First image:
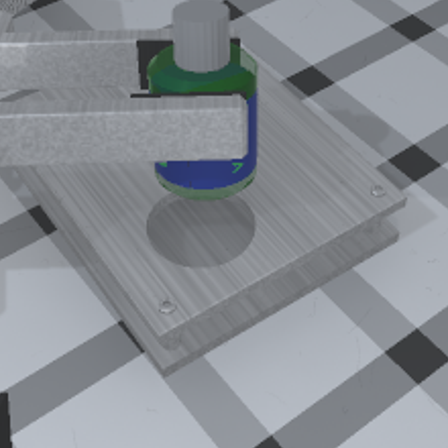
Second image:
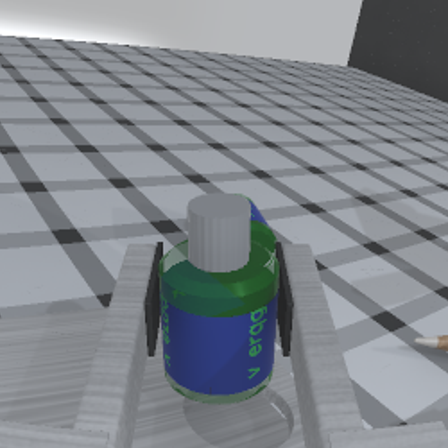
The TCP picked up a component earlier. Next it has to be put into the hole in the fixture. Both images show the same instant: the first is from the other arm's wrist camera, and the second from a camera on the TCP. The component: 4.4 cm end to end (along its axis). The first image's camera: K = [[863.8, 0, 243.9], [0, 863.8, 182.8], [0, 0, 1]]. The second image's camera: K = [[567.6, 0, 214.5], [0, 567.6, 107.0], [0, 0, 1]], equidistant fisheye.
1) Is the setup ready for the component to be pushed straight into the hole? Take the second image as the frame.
Not yet. Tilt the component's top 11° to the right and 3° away from the viewer, pivoting on its bottom. Move the component 7.4 mm to the right. Then slide it straight in.
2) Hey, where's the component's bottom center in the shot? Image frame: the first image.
(206, 175)
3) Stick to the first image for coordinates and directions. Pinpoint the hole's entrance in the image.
(201, 224)
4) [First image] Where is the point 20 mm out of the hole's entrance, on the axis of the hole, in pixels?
(198, 169)
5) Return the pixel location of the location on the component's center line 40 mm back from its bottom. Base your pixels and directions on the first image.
(201, 28)
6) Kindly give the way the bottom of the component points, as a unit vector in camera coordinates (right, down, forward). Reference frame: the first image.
[0.00, 0.82, 0.58]
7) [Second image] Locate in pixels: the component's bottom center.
(218, 374)
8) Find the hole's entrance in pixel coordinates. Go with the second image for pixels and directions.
(239, 412)
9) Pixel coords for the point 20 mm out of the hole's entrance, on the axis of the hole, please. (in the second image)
(259, 352)
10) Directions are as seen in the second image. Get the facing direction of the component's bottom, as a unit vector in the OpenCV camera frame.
[0.00, 0.97, 0.25]
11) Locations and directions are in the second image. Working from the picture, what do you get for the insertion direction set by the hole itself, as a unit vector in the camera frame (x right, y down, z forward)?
[-0.20, 0.95, 0.24]
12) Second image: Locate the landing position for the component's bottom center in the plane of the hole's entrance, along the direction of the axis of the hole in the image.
(210, 403)
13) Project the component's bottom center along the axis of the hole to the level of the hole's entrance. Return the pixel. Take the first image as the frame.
(207, 203)
